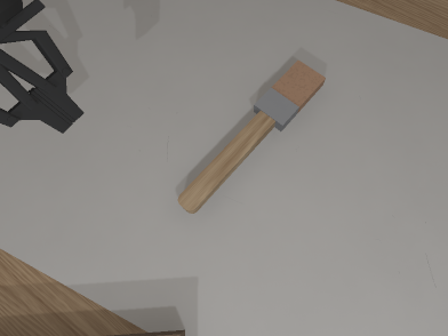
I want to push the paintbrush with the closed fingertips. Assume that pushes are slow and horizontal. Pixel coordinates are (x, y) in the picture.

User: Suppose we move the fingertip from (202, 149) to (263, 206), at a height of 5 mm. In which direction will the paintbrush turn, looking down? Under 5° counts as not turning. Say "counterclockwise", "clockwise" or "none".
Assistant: counterclockwise
